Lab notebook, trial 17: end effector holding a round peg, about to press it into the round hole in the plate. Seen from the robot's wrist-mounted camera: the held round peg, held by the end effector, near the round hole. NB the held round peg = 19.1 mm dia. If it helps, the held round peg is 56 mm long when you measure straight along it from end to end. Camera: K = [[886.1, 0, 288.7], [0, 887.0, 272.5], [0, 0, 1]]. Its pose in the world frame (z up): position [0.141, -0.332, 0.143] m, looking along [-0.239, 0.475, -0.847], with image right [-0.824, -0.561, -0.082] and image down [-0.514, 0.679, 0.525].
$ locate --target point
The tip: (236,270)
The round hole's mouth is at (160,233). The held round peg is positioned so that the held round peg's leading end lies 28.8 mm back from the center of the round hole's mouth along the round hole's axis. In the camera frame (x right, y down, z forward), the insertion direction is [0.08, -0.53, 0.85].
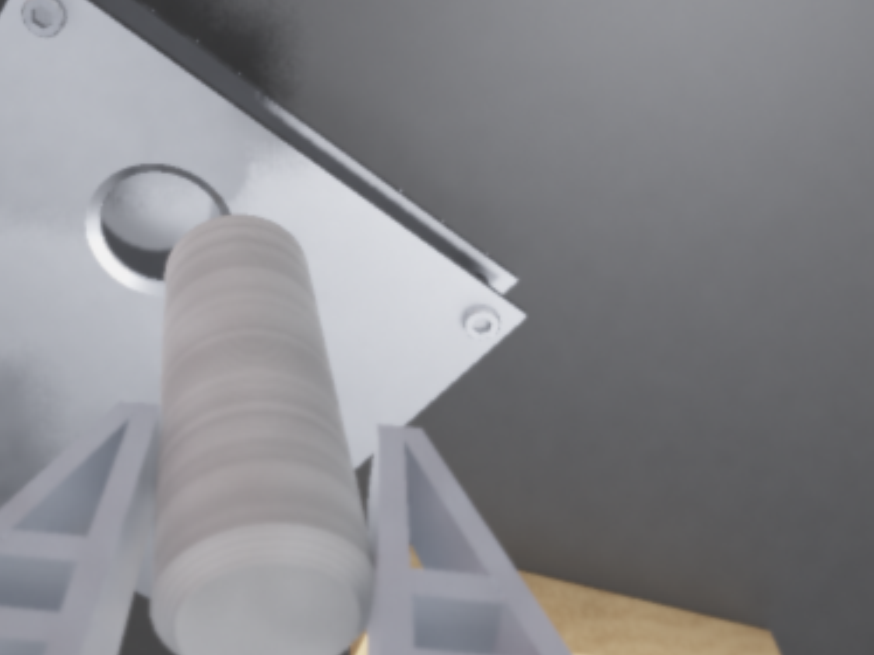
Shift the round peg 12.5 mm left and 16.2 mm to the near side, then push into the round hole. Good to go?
No. That move goes the wrong way. Swing the round peg's back end 9.5° left and 3.6° to the far side, pivoting on its tip. Shift the round peg 12.5 mm left and 16.2 mm to the far side. Then push it straight in.

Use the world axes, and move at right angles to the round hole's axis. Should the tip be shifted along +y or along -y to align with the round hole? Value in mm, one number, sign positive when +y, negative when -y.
+18.9

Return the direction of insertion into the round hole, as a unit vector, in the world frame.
[0.00, 0.00, -1.00]

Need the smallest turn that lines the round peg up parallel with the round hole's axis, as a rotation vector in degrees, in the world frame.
[-6, 8, 0]

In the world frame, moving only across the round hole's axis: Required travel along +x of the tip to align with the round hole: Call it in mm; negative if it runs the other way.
+8.0

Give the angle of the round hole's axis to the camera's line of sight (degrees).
31.9°

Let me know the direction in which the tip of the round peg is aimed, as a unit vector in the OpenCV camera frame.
[-0.10, -0.52, 0.85]

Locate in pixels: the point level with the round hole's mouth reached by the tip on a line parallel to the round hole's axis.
(260,177)
